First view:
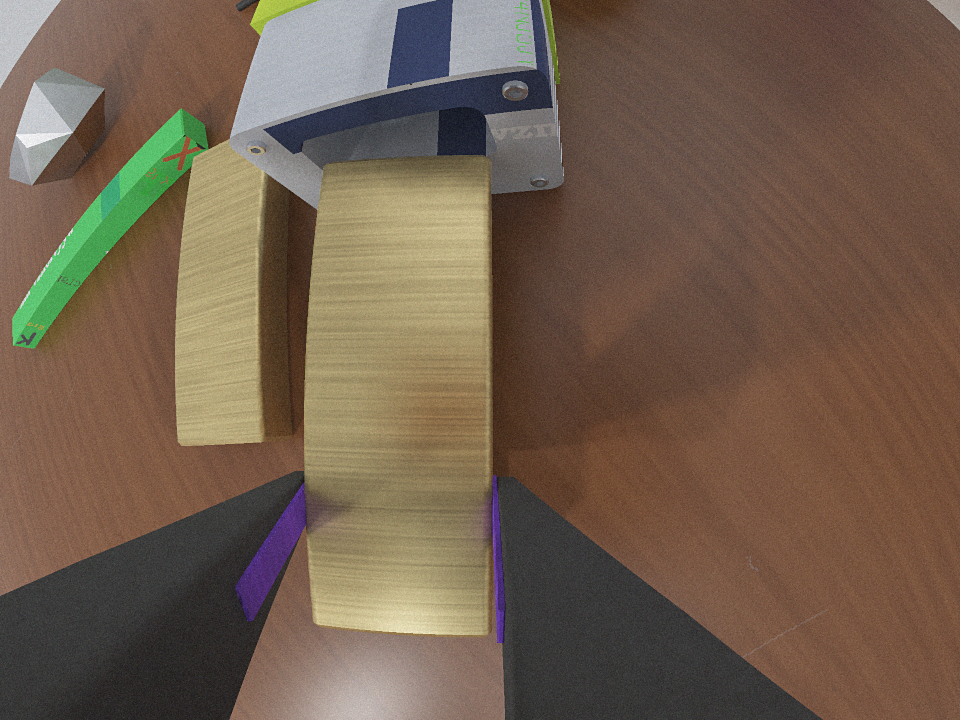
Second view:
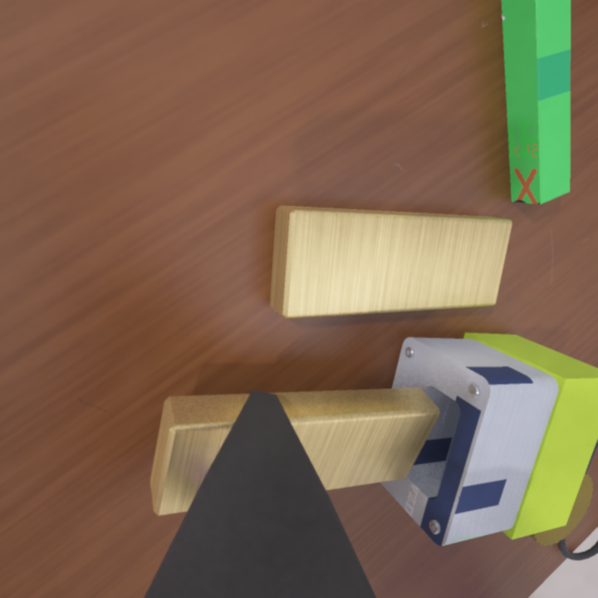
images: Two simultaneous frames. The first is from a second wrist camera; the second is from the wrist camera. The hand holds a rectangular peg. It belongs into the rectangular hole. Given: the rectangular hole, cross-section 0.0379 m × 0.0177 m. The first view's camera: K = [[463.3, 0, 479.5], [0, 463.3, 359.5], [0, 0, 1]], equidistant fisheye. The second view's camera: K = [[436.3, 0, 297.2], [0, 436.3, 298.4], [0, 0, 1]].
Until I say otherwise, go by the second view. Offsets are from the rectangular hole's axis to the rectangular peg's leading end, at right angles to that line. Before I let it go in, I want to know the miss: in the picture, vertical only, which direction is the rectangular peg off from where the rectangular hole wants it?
Up
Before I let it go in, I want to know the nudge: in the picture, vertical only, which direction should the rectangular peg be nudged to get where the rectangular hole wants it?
Down
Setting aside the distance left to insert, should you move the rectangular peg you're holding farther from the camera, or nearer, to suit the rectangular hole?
Nearer
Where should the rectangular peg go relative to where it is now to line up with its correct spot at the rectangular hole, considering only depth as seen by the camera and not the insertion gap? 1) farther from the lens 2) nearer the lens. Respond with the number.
2
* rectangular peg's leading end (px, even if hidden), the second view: (414, 433)
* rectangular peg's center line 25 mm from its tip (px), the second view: (357, 438)
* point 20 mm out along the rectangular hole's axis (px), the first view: (389, 238)
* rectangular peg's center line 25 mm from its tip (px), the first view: (402, 285)
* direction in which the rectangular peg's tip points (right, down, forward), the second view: [0.89, 0.06, 0.44]
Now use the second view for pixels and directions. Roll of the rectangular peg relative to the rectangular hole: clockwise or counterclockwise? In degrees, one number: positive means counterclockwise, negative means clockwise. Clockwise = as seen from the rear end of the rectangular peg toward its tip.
-13
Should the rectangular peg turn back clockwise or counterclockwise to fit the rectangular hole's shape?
counterclockwise
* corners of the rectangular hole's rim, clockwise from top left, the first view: (292, 144), (480, 103), (500, 155), (335, 181)
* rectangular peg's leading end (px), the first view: (408, 170)
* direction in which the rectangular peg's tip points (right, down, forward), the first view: [0.00, -0.99, 0.11]
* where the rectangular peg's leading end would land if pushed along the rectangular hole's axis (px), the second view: (418, 432)
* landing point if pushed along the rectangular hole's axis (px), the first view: (409, 161)
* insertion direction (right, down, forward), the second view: [0.89, 0.06, 0.44]
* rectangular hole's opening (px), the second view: (430, 441)
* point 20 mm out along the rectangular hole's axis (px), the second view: (385, 446)
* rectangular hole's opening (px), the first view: (396, 146)
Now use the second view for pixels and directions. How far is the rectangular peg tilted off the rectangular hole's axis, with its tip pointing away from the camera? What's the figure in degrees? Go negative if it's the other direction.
0
